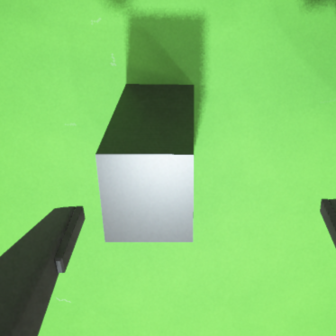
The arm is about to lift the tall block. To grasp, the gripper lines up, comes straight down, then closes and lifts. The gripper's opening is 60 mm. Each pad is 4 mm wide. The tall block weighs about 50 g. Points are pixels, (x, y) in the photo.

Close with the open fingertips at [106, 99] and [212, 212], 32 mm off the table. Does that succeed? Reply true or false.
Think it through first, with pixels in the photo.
Way in: clear.
The fingers overlap it by 30 mm from their tips.
Width at the pads: 40 mm
Once gripped, the pads press on it about 15° from head-on.
Weight: about 50 g
Center of mass: [155, 153], 2 mm horizontally from the middle of where it's gripped
The pads can hold that.
Answer: true
